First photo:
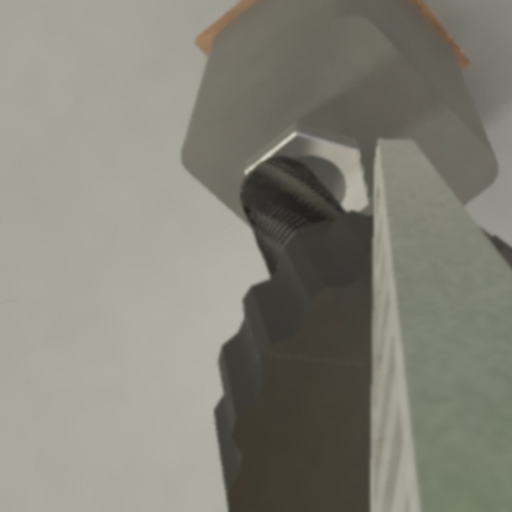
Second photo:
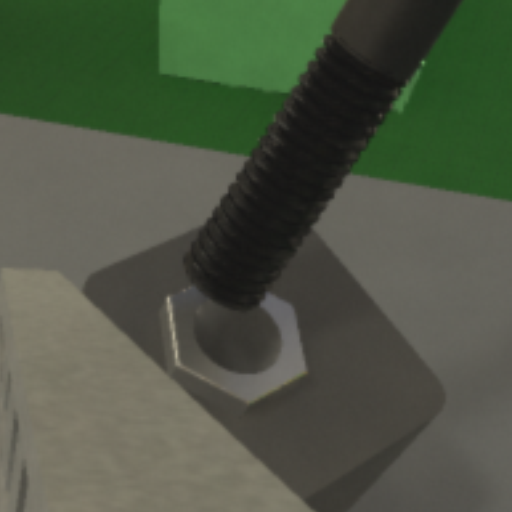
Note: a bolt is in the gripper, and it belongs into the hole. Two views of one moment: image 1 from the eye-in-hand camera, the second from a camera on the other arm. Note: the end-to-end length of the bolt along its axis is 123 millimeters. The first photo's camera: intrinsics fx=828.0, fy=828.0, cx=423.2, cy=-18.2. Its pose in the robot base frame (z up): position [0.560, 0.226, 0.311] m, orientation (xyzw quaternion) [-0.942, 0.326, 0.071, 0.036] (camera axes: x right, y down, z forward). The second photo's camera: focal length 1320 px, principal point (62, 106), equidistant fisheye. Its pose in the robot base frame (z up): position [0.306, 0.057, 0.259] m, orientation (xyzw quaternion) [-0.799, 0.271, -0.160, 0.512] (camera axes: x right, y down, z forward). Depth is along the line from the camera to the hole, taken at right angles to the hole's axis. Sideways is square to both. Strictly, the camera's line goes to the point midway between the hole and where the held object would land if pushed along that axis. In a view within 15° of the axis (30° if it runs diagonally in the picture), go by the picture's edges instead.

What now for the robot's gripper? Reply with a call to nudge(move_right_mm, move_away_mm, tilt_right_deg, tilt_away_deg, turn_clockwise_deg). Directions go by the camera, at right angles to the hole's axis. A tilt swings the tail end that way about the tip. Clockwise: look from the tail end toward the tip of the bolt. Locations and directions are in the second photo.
nudge(9.1, -2.0, -3, -21, 0)
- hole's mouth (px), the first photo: (308, 189)
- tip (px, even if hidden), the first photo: (278, 192)
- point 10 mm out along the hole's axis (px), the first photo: (308, 210)
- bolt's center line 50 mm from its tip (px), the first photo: (315, 252)
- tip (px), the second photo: (220, 282)
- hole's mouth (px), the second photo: (238, 334)
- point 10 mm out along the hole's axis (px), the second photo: (254, 308)
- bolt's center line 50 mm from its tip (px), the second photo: (342, 97)
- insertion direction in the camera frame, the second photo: [-0.24, 0.67, 0.70]
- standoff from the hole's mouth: 9 mm
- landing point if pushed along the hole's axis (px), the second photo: (206, 306)
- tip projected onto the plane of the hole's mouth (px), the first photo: (279, 172)
